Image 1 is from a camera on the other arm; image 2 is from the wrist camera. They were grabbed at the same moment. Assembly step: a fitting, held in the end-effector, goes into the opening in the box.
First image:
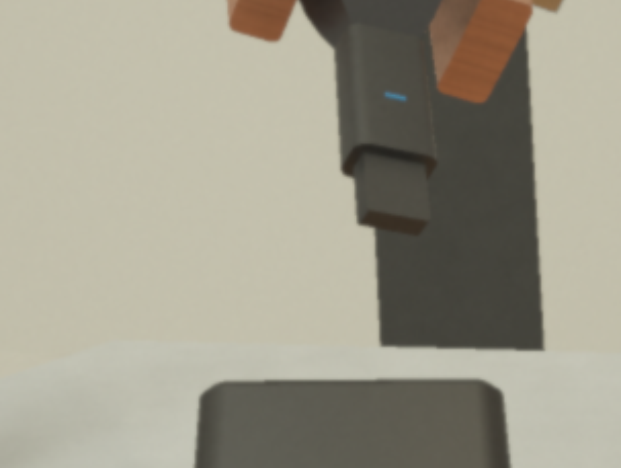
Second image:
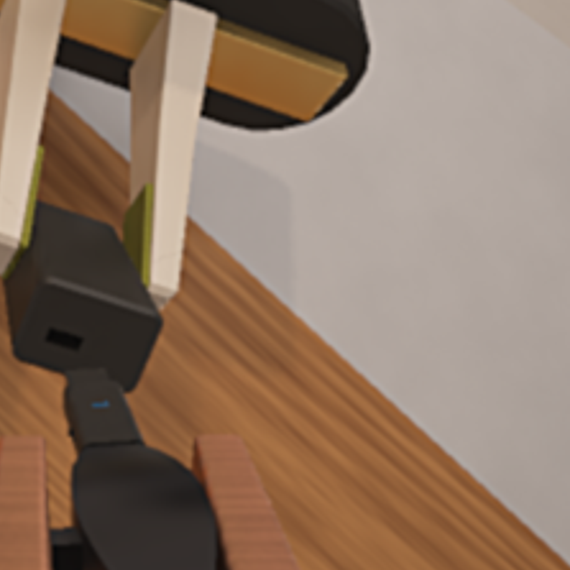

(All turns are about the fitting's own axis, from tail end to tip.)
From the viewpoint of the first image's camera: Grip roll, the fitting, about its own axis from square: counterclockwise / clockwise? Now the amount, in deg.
0°
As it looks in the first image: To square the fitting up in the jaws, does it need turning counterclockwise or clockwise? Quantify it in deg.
0°
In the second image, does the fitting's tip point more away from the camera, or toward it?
away
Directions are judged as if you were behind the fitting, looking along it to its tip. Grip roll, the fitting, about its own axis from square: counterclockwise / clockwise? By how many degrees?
0°
